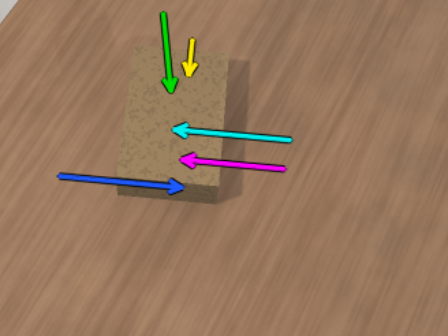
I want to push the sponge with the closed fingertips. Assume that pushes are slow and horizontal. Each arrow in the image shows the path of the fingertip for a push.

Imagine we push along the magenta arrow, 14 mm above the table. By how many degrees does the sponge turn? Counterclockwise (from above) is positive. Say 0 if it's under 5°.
-17
